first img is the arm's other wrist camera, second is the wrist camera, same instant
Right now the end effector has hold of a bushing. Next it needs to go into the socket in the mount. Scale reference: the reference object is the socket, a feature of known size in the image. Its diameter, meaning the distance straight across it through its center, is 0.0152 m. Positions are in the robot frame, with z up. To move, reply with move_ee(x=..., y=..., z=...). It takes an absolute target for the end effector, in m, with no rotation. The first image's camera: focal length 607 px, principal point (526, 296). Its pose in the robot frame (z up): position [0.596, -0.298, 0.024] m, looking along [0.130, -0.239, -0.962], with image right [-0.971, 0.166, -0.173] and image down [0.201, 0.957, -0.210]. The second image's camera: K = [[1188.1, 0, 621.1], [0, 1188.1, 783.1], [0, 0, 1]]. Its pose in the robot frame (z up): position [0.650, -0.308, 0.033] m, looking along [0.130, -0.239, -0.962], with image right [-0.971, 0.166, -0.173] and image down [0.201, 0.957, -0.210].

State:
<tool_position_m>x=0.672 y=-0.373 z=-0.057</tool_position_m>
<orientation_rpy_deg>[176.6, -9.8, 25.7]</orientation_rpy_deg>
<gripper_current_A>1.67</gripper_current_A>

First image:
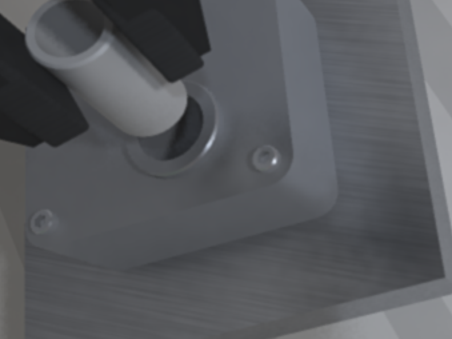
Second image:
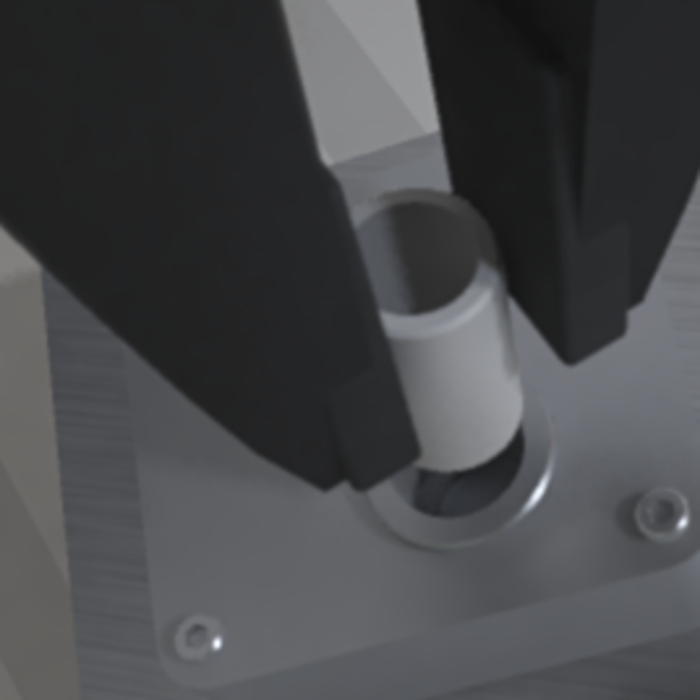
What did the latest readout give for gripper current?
1.67 A

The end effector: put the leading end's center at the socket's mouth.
move_ee(x=0.674, y=-0.373, z=-0.065)
